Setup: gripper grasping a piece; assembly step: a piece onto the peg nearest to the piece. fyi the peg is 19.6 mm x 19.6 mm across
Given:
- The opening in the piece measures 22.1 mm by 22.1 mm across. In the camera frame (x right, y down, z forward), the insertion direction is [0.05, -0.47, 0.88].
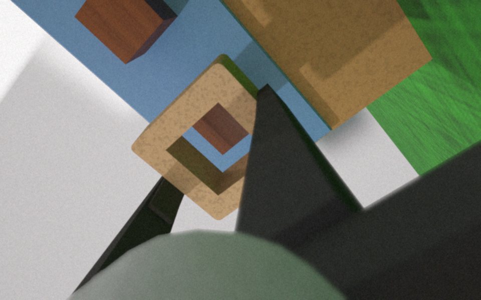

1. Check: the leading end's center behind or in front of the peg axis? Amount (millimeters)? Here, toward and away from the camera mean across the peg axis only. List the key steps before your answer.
Leading end at (222, 133), peg at (223, 121)
Gap along the axis ≈ 7.8 mm
Pushed straight on, it lands at (225, 123)
Its miss has a component of 1.9 px away from the viewer
Scale that way ≈ 2.57 px/mm
Offset = 1.9 / 2.57 = 0.7 mm
Answer: behind, 0.7 mm
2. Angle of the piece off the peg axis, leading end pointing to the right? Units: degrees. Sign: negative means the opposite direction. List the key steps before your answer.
Leading end at (222, 133)
10 mm back along its center line: (219, 147)
If it were straight, that would be at (219, 147)
The difference has a component of 0.0 px to the left
At about 3.3 px/mm, that's 0.0 / 3.3 = 0.0 mm
Its tail end leans asin(0.0 / 10) = 0° that way
Answer: 0
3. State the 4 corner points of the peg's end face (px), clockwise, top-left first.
(184, 119), (223, 83), (261, 123), (222, 155)
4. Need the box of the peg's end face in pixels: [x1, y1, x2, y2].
[184, 83, 261, 155]
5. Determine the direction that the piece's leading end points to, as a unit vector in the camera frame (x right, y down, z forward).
[0.05, -0.47, 0.88]
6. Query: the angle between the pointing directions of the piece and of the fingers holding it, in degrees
2 deg
